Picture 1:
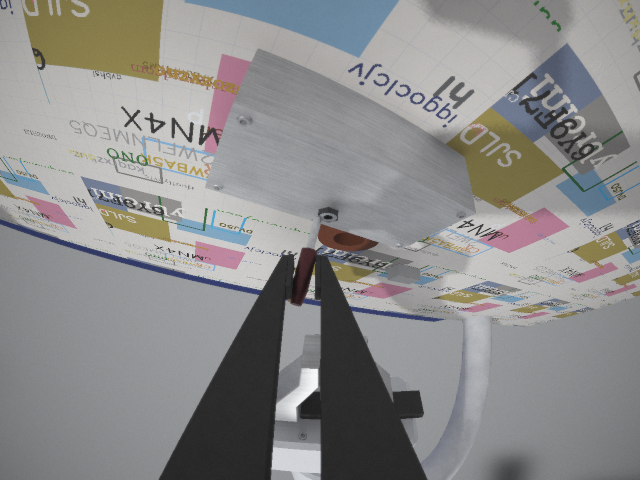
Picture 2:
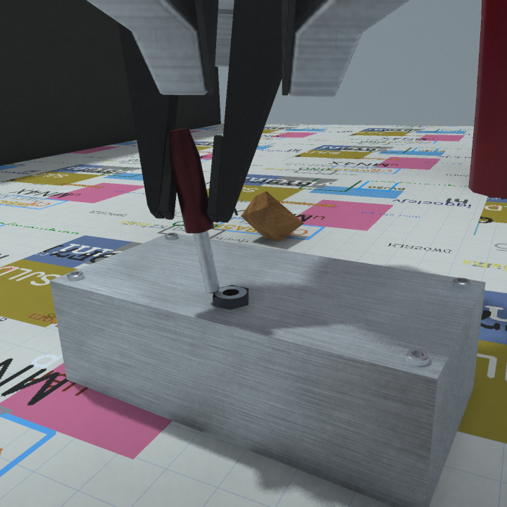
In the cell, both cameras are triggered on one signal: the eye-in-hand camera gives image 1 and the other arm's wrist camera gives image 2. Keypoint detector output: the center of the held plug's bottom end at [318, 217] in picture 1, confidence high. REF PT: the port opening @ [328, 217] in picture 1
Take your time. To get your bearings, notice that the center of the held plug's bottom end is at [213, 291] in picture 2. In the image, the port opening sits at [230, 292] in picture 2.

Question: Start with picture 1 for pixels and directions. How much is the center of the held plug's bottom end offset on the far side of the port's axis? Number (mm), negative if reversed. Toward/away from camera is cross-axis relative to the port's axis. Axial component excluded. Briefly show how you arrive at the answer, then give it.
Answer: Picture 1: tip at [318, 217], port at [328, 217]
Picture 2: tip at [213, 291], port at [230, 292]
Let g be the gap along the axis, d the offset away from picture 1's camera, and s the offset to the right in picture 1
s ≈ -4.8 mm
In picture 1 it looks 0.4 mm out along the axis: 0.88 g + 0.48 d + 0.01 s = 0.4
In picture 2 it looks 0.5 mm out along the axis: 0.92 g - 0.39 d - 0.06 s = 0.5
Solving: g = 0.4 mm, d = 0.3 mm
Answer: 0.3

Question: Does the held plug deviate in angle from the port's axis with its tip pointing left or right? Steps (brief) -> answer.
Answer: Tip at [318, 217]
30 mm back along its center line: [303, 275]
If it were straight, that would be at [312, 276]
The difference has a component of 9.2 px left
At about 2.24 px/mm, that's 9.2 / 2.24 = 4.1 mm
Its rear end leans asin(4.1 / 30) = 8° that way, so its tip points right
Answer: Right
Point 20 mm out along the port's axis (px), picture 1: [324, 255]
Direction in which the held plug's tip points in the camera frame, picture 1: [0.22, -0.89, 0.40]
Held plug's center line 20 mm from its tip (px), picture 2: [198, 221]
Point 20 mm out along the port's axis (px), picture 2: [227, 221]
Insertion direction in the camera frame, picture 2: [0.03, 0.95, 0.32]
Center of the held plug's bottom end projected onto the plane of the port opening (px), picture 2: [213, 292]
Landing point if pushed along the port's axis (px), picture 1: [318, 216]
